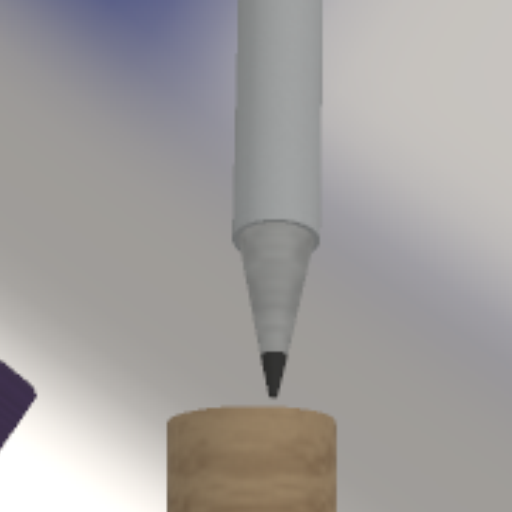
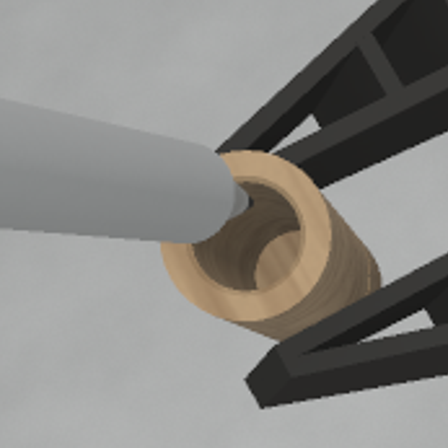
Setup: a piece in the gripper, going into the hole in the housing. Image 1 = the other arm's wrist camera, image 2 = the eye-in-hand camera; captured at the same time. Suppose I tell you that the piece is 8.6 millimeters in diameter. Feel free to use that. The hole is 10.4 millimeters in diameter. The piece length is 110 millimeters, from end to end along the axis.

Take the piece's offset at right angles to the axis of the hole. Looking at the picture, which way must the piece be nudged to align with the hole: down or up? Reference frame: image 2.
Down

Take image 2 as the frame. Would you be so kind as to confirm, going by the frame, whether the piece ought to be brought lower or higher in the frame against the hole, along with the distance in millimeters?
Lower, 3 mm

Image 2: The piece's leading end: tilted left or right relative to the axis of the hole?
right

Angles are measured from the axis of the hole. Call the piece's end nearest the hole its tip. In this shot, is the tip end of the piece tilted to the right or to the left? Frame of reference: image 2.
It's tilted to the right.

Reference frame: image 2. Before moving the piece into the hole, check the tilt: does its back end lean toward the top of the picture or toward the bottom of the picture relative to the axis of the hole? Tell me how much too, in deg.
down, 4 deg
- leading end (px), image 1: [273, 396]
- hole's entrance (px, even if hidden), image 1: [251, 422]
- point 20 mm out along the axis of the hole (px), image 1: [250, 220]
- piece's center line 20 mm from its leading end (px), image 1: [276, 208]
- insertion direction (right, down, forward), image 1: [0.01, 1.00, -0.08]
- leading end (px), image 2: [250, 203]
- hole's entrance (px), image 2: [245, 235]
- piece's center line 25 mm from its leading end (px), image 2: [148, 187]
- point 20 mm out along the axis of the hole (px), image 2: [209, 209]
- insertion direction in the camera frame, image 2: [0.02, 0.08, 1.00]
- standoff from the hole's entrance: 2 mm
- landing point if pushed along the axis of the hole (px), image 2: [253, 205]
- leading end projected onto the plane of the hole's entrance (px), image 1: [273, 418]
